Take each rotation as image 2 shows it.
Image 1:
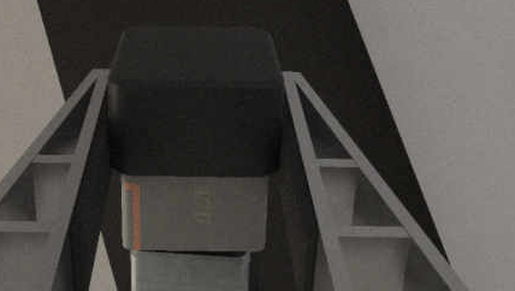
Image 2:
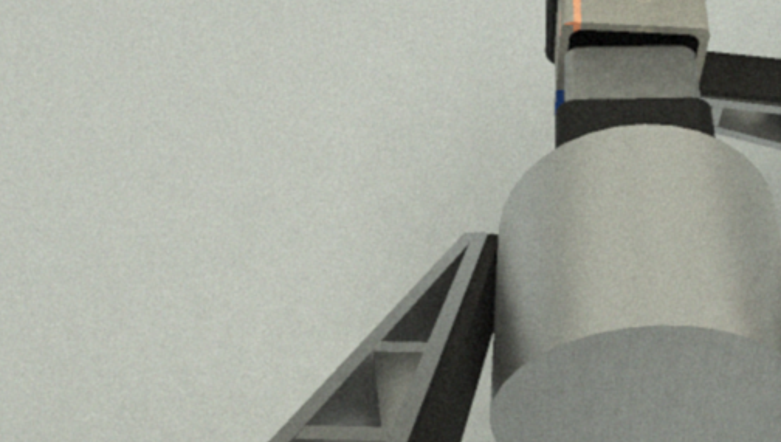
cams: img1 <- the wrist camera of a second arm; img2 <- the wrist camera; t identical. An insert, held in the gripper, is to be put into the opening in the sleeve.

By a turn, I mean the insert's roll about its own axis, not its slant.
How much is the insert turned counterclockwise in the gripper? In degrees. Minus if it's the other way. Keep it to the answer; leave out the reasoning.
-2
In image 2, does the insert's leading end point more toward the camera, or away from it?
Away
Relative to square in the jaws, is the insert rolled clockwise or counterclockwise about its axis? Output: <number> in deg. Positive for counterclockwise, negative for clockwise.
-2
